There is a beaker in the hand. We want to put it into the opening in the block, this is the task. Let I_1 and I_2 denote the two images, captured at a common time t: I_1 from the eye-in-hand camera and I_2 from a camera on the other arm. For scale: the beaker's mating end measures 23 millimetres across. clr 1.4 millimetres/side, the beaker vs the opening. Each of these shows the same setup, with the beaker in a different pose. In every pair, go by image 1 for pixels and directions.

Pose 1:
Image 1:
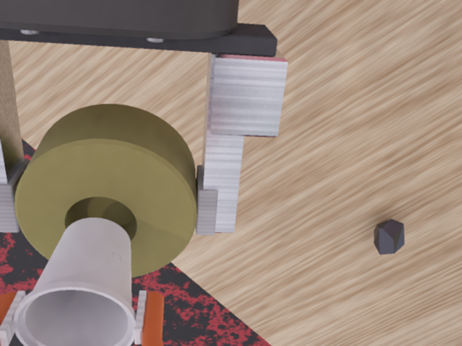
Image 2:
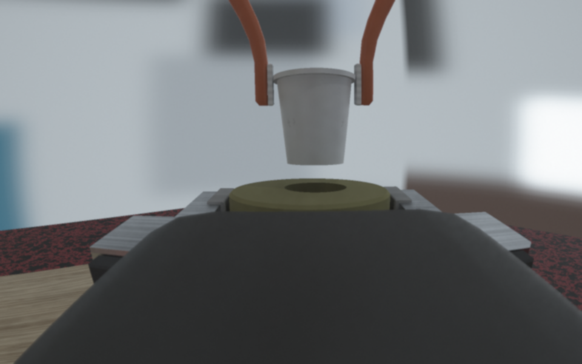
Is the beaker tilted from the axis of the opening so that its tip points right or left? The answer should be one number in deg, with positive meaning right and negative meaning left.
0.0

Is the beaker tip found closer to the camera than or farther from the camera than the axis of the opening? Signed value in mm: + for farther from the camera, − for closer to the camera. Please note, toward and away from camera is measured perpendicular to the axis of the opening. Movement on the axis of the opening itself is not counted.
0.0
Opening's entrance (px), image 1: (101, 225)
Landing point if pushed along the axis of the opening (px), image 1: (101, 225)

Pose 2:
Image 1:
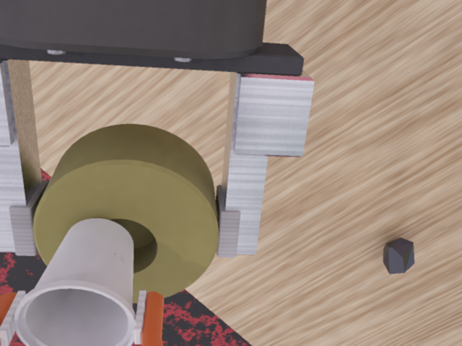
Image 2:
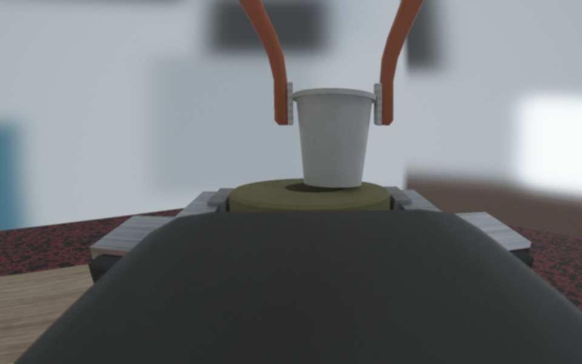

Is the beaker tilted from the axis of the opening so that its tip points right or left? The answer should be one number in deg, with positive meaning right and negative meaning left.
1.3

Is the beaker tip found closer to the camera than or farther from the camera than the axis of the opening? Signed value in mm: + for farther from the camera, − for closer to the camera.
-1.4
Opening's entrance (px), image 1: (121, 247)
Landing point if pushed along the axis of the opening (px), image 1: (100, 241)

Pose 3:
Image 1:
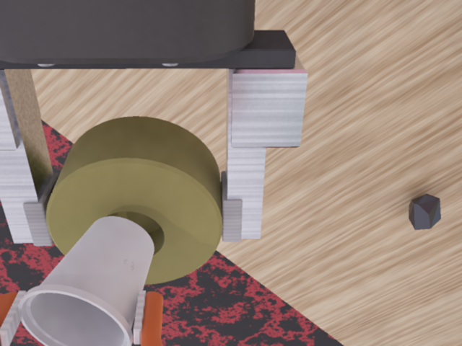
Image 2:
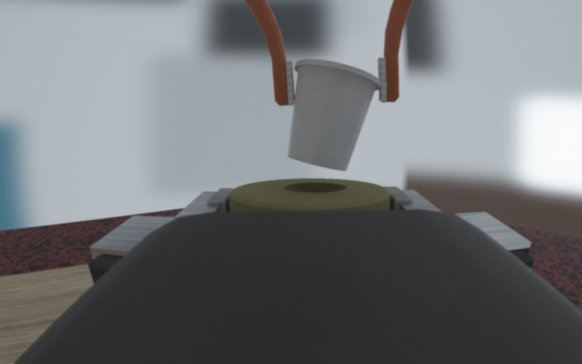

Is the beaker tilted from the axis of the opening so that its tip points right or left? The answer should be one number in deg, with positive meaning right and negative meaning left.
13.5

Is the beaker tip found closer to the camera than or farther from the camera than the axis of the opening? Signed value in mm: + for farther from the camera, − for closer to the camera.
-8.0
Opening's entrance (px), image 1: (129, 237)
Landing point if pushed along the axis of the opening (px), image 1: (126, 220)
